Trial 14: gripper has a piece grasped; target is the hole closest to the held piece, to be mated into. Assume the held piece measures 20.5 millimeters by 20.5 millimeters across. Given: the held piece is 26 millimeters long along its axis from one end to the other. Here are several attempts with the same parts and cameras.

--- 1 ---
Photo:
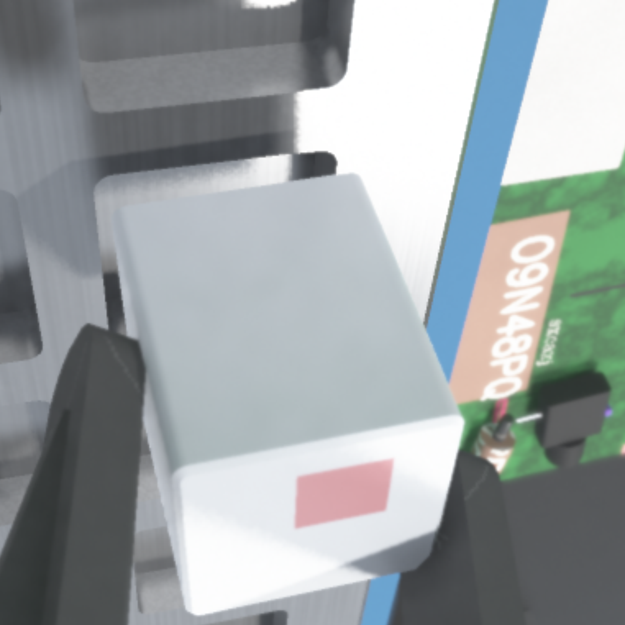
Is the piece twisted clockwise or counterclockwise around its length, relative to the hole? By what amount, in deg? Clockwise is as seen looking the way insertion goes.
counterclockwise, 2 deg
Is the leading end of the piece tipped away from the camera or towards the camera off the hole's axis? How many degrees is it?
0 deg
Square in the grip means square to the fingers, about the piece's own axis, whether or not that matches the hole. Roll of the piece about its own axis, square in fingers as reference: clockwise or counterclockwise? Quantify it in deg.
counterclockwise, 28 deg
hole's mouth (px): (217, 254)
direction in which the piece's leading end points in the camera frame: [-0.25, -0.80, 0.55]

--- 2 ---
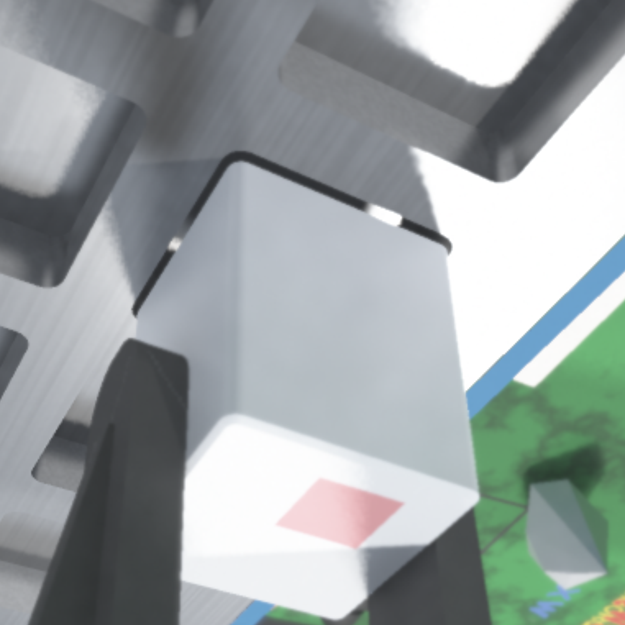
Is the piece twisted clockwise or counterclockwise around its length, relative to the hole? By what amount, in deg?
0 deg
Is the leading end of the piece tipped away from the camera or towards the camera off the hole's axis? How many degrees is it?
0 deg
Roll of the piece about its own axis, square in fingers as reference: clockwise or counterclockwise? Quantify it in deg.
0 deg
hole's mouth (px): (288, 280)
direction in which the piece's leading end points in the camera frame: [-0.02, -0.80, 0.60]
